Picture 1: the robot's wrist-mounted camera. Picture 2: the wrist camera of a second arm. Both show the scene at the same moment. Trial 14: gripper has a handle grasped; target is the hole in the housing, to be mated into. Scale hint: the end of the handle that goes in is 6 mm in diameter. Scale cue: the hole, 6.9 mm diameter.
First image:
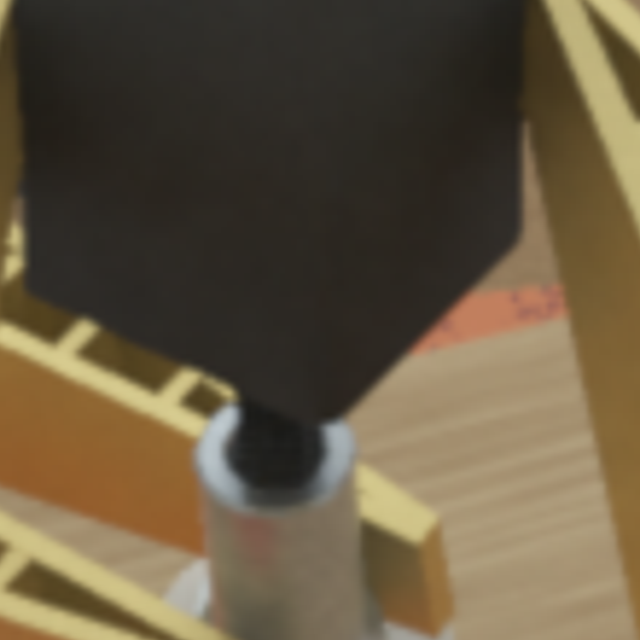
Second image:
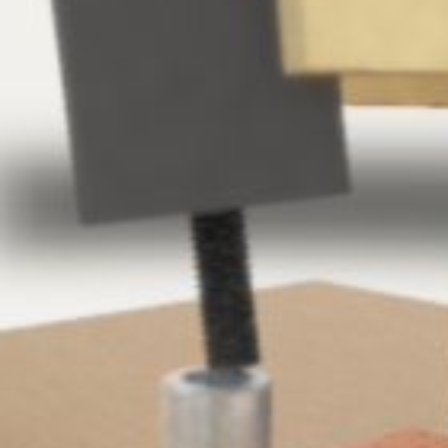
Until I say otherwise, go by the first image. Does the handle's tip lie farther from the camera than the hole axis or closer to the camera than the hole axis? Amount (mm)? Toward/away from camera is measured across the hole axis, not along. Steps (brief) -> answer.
The first image: leading end at [278, 463], hole at [275, 448]
The second image: leading end at [233, 364], hole at [217, 377]
Let g be the gap along the axis, d the offset away from the first image's camera, and s the offset to the right in the first image
s ≈ 0.1 mm
In the first image it looks -1.0 mm out along the axis: 0.68 g + 0.73 d = -1.0
In the second image it looks 1.3 mm out along the axis: 0.97 g - 0.15 d + 0.19 s = 1.3
Solving: g = 1.0 mm, d = -2.3 mm
Final answer: Closer, 2.3 mm
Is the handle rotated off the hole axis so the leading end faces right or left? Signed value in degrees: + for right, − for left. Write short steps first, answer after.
Leading end at [278, 463]
30 mm back along its center line: [274, 82]
If it were straight, that would be at [251, 112]
The difference has a component of 26.2 px right
At about 16.47 px/mm, that's 26.2 / 16.47 = 1.6 mm
Its tail end leans asin(1.6 / 30) = 3° that way, so its leading end points left
Final answer: -3
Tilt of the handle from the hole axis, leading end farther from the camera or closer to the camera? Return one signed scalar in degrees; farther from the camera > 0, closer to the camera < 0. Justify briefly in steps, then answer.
Leading end at [278, 463]
30 mm back along its center line: [274, 82]
If it were straight, that would be at [251, 112]
The difference has a component of 31.3 px farther from the camera
At about 9.98 px/mm, that's 31.3 / 9.98 = 3.1 mm
Its tail end leans asin(3.1 / 30) = 6° that way, so its leading end points closer to the camera
Final answer: -6
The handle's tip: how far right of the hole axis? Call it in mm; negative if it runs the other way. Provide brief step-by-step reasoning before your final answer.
Leading end at [278, 463], hole at [275, 448]
Gap along the axis ≈ 1.0 mm
Pushed straight in, it lands at [279, 474]
Its miss has a component of 2.0 px right
Scale that way ≈ 14.52 px/mm
Offset = 2.0 / 14.52 = 0.1 mm
Final answer: 0.1
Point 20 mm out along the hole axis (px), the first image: [258, 228]
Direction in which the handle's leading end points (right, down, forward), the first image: [0.01, 0.91, 0.41]
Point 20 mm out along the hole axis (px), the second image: [217, 174]
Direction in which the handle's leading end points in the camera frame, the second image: [0.12, 0.95, 0.30]
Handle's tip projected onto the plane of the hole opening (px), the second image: [233, 373]
